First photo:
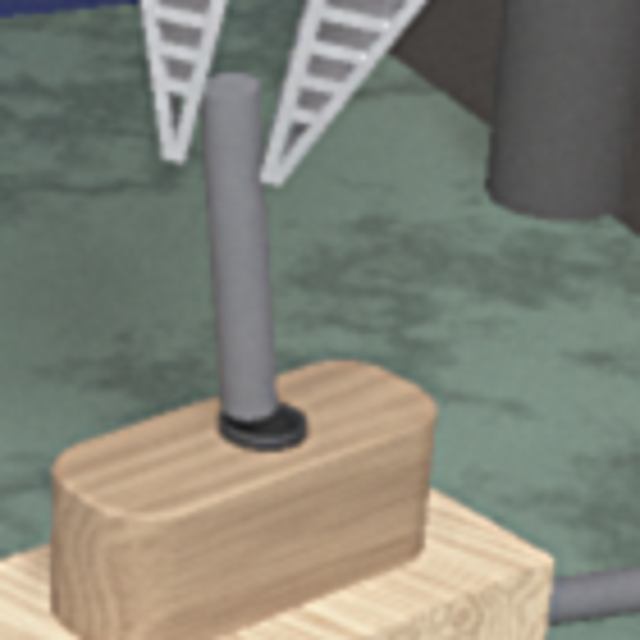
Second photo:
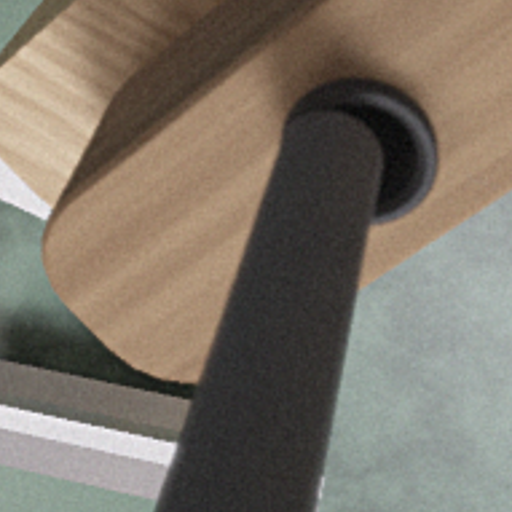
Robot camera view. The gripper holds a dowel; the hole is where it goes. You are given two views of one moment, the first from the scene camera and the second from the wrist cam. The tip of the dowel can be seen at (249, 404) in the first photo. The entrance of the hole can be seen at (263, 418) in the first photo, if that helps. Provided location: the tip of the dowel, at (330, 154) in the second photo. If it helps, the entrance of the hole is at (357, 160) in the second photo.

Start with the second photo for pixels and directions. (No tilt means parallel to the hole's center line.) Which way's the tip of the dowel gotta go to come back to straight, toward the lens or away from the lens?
Away
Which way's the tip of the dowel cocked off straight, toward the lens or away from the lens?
Toward
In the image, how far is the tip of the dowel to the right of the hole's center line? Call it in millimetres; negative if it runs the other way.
-3.0
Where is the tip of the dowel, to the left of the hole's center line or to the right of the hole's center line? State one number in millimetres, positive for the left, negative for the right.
3.0
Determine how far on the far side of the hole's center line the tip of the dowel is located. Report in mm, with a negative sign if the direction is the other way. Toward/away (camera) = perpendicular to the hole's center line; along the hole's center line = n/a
-1.6
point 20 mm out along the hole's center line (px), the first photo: (268, 330)
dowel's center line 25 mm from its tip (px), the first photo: (242, 299)
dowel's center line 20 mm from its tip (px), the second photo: (298, 276)
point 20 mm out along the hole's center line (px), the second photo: (351, 268)
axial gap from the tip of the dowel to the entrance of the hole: 2.1 mm
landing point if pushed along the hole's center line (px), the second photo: (331, 145)
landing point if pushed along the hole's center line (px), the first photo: (248, 413)
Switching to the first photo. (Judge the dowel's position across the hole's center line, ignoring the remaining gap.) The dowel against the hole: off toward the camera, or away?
away
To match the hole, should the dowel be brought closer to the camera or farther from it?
Closer
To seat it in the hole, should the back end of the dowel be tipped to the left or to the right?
right
